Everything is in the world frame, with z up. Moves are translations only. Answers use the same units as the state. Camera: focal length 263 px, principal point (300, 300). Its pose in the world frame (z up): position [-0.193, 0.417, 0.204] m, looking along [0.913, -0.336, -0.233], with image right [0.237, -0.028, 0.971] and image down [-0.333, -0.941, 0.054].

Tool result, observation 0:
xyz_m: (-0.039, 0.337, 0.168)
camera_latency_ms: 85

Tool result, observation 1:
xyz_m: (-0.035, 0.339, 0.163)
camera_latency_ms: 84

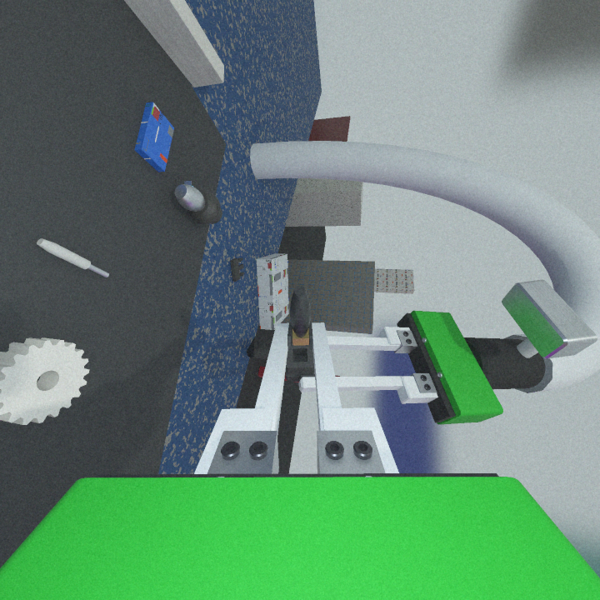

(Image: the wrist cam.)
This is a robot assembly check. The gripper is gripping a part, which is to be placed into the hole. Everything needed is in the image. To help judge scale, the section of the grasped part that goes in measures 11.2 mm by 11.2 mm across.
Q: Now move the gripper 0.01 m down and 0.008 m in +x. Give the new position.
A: (-0.027, 0.339, 0.153)
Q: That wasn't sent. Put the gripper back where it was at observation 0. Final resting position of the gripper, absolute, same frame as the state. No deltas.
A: (-0.039, 0.337, 0.168)
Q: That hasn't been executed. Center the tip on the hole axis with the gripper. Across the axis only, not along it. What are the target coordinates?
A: (-0.034, 0.340, 0.162)
